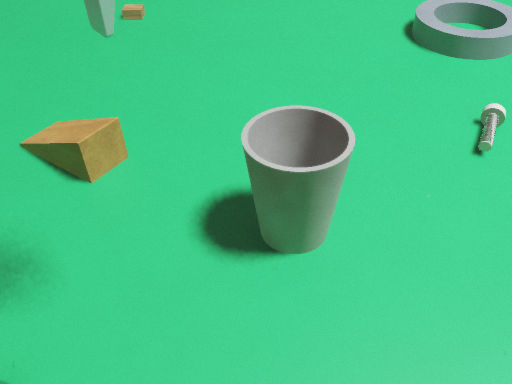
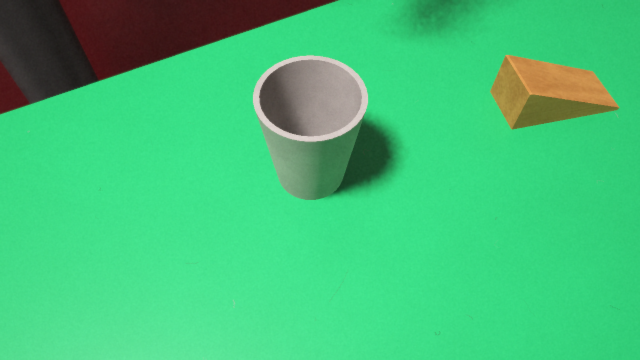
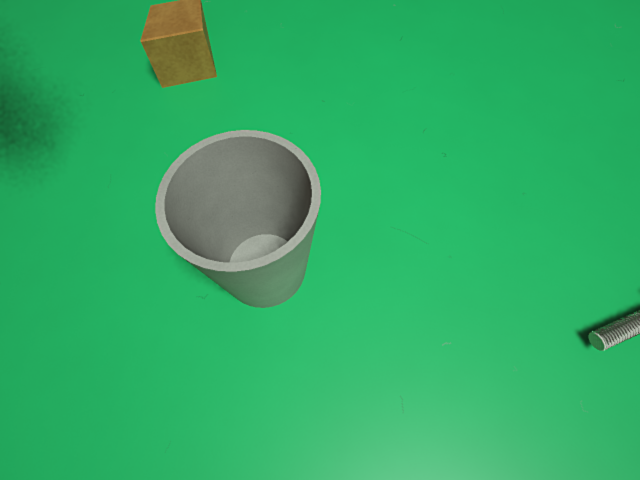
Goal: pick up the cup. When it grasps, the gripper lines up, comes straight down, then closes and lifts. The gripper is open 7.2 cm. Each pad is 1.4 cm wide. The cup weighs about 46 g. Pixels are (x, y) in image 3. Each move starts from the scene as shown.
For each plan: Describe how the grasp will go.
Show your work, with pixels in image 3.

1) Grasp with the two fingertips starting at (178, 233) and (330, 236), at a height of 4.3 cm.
Way in: clear.
The fingers overlap it by 3.4 cm from their tips.
Width at the pads: 6.4 cm
Once gripped, the pads press on it head-on.
Weight: about 46 g
Center of mass: (254, 239), 0.1 cm horizontally from the middle of where it's gripped
The pads can hold that.
Answer: It's held firmly, and lifts cleanly.

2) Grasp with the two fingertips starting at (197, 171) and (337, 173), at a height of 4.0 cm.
Way in: clear.
The fingers overlap it by 3.7 cm from their tips.
They only catch its edge, so the first finger pushes it aside.
Answer: A finger catches its edge, and pushes it aside.

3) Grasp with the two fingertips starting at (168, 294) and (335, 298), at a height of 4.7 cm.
Way in: clear.
The fingers overlap it by 3.1 cm from their tips.
They meet a corner or a slope.
That's too steep for friction to hold.
Answer: It slips out as the fingers close.

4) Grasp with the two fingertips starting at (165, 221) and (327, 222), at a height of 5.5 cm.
Way in: clear.
The fingers overlap it by 2.2 cm from their tips.
Width at the pads: 6.4 cm
Once gripped, the pads press on it about 5° from head-on.
Weight: about 46 g
Center of mass: (254, 239), 0.1 cm horizontally from the middle of where it's gripped
The pads can hold that.
Answer: It's held firmly, and lifts cleanly.

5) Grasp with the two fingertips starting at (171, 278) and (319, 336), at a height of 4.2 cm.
Way in: clear.
The fingers overlap it by 3.5 cm from their tips.
They meet a corner or a slope.
That's too steep for friction to hold.
Answer: It slips out as the fingers close.
